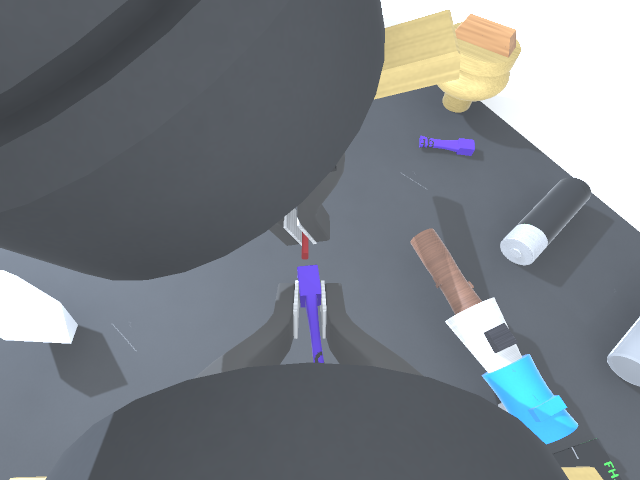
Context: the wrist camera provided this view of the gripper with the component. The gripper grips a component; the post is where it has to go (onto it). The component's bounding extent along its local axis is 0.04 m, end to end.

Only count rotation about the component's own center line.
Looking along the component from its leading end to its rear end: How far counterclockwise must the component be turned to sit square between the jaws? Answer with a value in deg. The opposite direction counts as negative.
0
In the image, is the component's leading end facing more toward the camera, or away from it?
Away
